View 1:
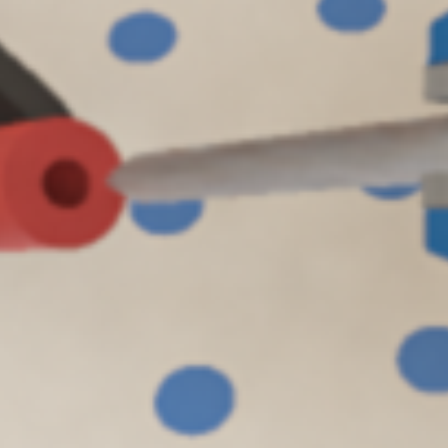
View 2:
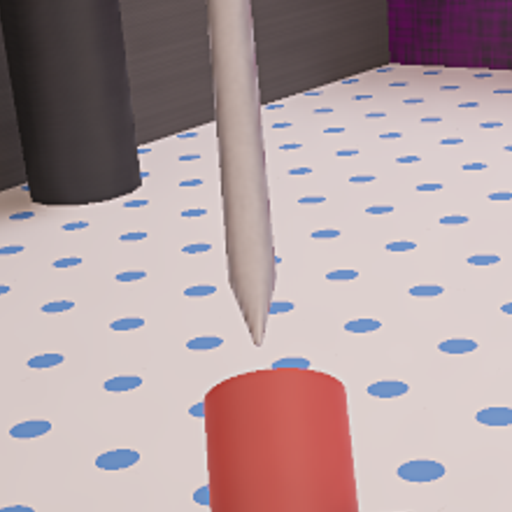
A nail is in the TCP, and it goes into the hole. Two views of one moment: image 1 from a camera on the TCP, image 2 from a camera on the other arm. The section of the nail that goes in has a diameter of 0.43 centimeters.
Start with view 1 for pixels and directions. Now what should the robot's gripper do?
Move the nail 1.4 mm to the near side. Then guide it straight in.
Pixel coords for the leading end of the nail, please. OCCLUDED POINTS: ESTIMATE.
(108, 181)
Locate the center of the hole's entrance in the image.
(66, 183)
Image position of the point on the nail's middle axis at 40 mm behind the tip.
(375, 155)
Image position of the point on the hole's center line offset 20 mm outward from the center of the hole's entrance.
(172, 172)
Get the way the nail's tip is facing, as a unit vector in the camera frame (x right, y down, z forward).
[-0.60, -0.01, 0.80]
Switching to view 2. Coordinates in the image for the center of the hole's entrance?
(274, 398)
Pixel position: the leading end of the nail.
(258, 344)
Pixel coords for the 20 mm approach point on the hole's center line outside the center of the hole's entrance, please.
(257, 195)
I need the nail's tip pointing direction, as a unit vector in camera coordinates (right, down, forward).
[0.08, 0.92, -0.39]
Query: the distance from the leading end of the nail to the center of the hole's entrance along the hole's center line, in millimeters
5.6 mm
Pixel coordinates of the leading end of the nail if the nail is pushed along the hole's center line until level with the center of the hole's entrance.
(263, 403)
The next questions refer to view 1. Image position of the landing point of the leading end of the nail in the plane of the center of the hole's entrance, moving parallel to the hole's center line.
(81, 184)
